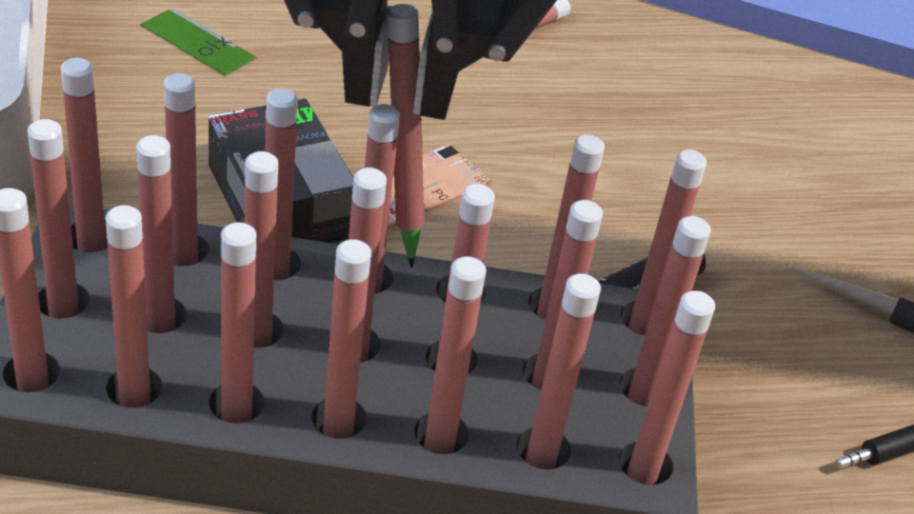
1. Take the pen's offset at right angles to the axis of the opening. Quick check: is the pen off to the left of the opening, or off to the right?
It's off to the left.
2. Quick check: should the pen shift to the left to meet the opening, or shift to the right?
It should shift to the right.
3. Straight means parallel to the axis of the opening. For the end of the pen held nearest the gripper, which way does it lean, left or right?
left
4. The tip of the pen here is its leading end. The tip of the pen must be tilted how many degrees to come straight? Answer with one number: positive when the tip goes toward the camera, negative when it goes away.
-6°
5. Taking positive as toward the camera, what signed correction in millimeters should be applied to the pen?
+1 mm
